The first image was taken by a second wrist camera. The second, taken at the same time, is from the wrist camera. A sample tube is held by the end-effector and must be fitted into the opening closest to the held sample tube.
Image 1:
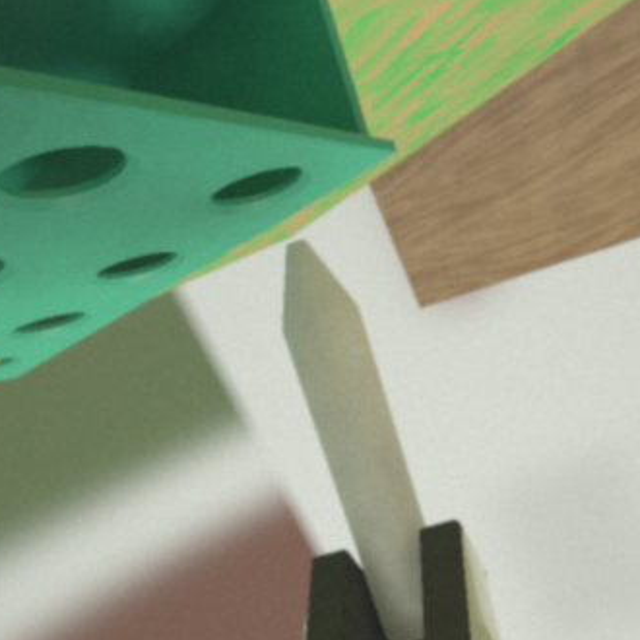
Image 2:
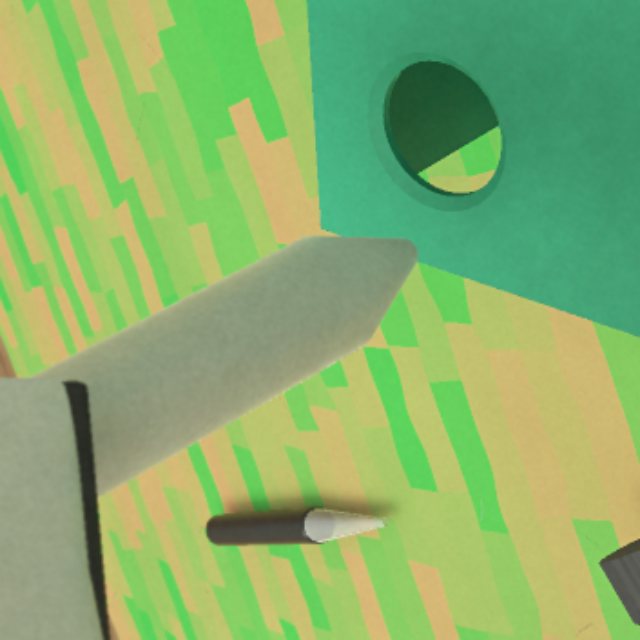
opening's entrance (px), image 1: (259, 192)
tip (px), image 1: (295, 242)
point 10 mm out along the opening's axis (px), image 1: (278, 249)
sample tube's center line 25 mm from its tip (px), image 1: (342, 387)
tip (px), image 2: (406, 252)
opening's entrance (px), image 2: (433, 133)
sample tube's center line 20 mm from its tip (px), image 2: (281, 319)
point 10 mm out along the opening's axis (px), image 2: (377, 166)
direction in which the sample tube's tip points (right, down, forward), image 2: [0.81, -0.43, 0.40]
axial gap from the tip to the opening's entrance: 12.1 mm
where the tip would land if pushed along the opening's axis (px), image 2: (473, 210)
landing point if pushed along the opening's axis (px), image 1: (270, 168)

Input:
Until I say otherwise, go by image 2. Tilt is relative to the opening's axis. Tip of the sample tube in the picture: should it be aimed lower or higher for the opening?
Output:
higher

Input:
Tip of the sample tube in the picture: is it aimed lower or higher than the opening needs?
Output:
lower

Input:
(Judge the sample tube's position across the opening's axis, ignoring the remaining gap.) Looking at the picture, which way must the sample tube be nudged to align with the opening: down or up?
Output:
Up

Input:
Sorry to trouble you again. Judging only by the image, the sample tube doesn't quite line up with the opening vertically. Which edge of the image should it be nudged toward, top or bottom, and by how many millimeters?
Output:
Top, 10.3 mm
